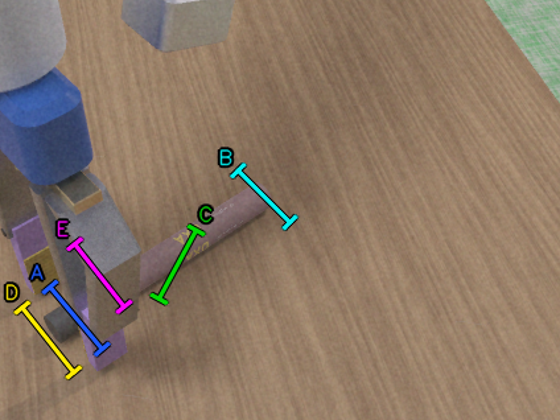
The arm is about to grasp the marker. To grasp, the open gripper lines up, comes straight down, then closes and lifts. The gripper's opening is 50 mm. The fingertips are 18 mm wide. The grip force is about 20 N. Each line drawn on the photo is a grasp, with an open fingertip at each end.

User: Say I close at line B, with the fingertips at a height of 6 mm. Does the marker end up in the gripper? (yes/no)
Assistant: yes
